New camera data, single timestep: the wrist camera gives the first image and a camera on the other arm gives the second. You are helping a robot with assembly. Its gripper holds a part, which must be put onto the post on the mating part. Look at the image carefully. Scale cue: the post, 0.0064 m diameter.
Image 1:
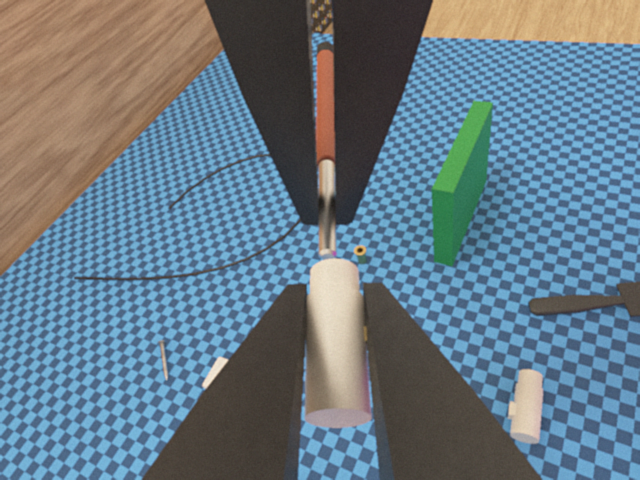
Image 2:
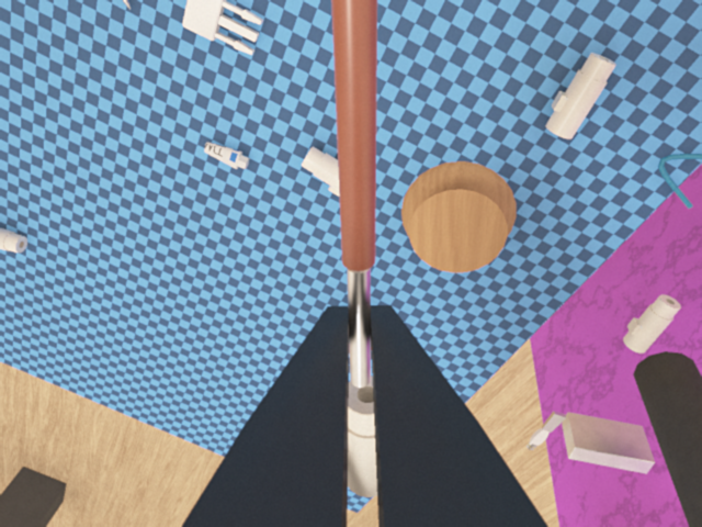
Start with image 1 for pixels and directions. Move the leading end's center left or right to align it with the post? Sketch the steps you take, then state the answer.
Leading end at [334, 271], post at [327, 257]
Gap along the axis ≈ 6.1 mm
Pushed straight on, it lands at [334, 257]
Its miss has a component of 6.4 px right
Scale that way ≈ 2.94 px/mm
Offset = 6.4 / 2.94 = 2.2 mm
Answer: left
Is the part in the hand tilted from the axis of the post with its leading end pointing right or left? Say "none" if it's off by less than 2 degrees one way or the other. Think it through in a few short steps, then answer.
Leading end at [334, 271]
30 mm back along its center line: [336, 357]
If it were straight, that would be at [336, 356]
The difference has a component of 0.3 px right
At about 3.4 px/mm, that's 0.3 / 3.4 = 0.1 mm
Its tail end leans asin(0.1 / 30) = 0° that way
Answer: none
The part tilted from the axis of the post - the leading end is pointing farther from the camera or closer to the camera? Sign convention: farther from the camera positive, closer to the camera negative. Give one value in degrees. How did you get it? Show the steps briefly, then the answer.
Leading end at [334, 271]
30 mm back along its center line: [336, 357]
If it were straight, that would be at [336, 356]
The difference has a component of 1.1 px farther from the camera
At about 1.43 px/mm, that's 1.1 / 1.43 = 0.8 mm
Its tail end leans asin(0.8 / 30) = 2° that way, so its leading end points closer to the camera
Answer: -2
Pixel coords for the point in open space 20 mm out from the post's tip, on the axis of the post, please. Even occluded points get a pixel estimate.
[328, 308]
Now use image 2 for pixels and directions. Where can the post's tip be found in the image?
[360, 381]
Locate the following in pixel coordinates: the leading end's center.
[367, 394]
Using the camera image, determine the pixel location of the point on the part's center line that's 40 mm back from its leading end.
[368, 463]
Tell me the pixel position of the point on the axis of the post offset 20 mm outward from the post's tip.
[361, 421]
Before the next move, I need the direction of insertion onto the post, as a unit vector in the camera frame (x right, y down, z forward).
[-0.02, -0.80, -0.60]
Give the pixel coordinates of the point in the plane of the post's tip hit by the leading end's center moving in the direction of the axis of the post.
[367, 381]
